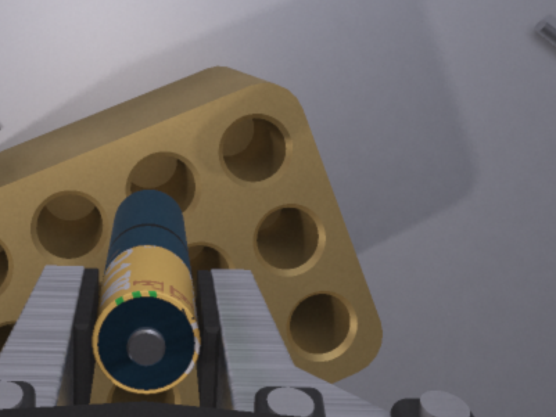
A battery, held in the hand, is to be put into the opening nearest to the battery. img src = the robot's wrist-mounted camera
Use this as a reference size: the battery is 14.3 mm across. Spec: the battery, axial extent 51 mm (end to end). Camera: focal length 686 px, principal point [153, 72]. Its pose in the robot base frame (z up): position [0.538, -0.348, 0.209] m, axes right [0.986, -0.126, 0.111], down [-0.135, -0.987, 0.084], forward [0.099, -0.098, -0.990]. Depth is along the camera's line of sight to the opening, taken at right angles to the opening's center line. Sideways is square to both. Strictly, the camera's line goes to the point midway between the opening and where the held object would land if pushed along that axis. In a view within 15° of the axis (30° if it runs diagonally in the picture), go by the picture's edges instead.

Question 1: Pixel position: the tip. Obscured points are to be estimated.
[149, 223]
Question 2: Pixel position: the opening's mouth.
[163, 189]
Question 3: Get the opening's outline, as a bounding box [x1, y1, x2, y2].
[130, 156, 196, 221]
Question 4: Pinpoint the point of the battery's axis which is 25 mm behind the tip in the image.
[147, 270]
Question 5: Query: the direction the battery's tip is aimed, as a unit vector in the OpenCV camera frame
[0.00, -0.10, 1.00]
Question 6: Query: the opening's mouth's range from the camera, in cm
16.3 cm
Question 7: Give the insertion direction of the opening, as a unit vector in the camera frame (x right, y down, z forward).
[-0.11, -0.08, 0.99]
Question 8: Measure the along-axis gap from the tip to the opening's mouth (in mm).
20.2
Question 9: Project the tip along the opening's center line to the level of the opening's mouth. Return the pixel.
[139, 197]
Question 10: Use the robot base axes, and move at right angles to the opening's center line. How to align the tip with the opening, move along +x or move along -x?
+x
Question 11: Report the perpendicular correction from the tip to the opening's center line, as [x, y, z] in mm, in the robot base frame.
[5.8, 0.9, 0.0]
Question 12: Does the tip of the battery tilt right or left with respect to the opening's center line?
right
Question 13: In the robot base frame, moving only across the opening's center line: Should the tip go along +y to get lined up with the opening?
yes
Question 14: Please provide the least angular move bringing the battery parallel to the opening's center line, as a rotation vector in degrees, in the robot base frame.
[0, 6, 0]
